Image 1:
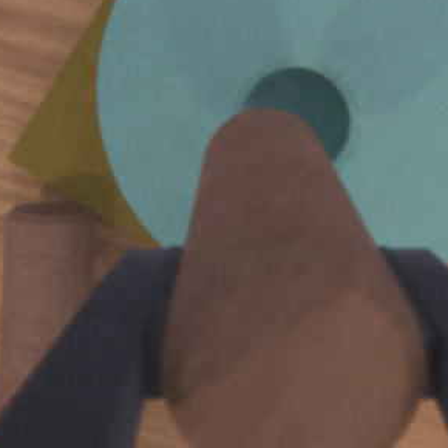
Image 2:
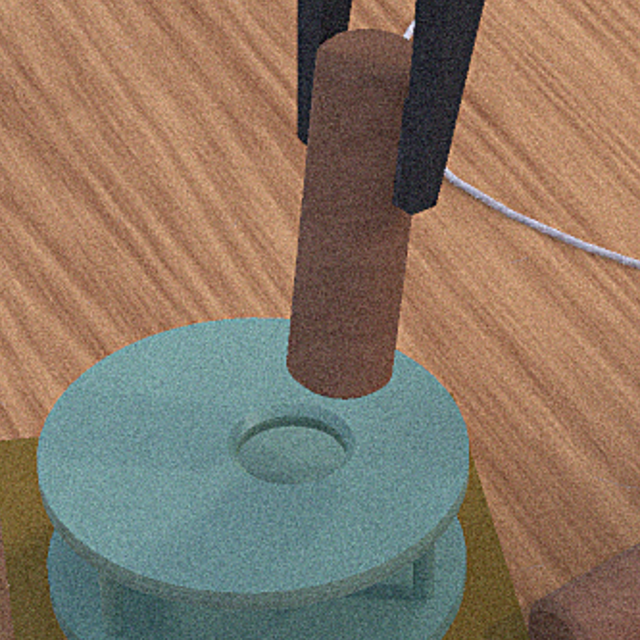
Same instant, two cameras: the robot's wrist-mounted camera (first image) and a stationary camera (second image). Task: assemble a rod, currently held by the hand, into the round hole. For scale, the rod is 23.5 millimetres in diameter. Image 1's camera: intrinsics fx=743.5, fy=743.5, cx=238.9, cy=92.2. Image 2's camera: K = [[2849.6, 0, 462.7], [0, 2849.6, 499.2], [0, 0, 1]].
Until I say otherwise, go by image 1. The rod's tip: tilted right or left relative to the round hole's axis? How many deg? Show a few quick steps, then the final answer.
Tip at (264, 166)
50 mm back along its center line: (277, 258)
If it were straight, that would be at (284, 214)
The difference has a component of 7.2 px left
At about 7.99 px/mm, that's 7.2 / 7.99 = 0.9 mm
Its rear end leans asin(0.9 / 50) = 1° that way, so its tip points right
So: right, 1 degree
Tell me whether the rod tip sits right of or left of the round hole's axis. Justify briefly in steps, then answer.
Tip at (264, 166), round hole at (296, 123)
Gap along the axis ≈ 21.2 mm
Pushed straight in, it lands at (259, 155)
Its miss has a component of 37.8 px left
Scale that way ≈ 4.53 px/mm
Offset = 37.8 / 4.53 = 8.3 mm
So: left
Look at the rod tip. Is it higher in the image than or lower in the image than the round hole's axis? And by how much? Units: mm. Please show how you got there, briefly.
Tip at (264, 166), round hole at (296, 123)
Gap along the axis ≈ 21.2 mm
Pushed straight in, it lands at (259, 155)
Its miss has a component of 31.8 px down in the image
Scale that way ≈ 4.53 px/mm
Offset = 31.8 / 4.53 = 7.0 mm
So: lower, 7.0 mm
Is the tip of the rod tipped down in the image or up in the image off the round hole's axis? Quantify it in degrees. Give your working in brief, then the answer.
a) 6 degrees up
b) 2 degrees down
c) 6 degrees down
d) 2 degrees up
Tip at (264, 166)
50 mm back along its center line: (277, 258)
If it were straight, that would be at (284, 214)
The difference has a component of 44.9 px down in the image
At about 7.97 px/mm, that's 44.9 / 7.97 = 5.6 mm
Its rear end leans asin(5.6 / 50) = 6° that way, so its tip points up in the image
So: a
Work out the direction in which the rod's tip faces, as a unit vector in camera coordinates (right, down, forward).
[0.00, -0.13, 0.99]
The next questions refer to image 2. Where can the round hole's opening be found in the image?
(291, 443)
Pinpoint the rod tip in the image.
(338, 373)
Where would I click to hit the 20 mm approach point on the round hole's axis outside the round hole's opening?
(289, 373)
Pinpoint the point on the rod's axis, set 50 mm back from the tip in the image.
(360, 177)
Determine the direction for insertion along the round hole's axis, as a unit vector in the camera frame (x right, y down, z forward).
[-0.02, 0.76, 0.65]
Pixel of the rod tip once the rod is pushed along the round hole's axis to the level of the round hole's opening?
(339, 448)
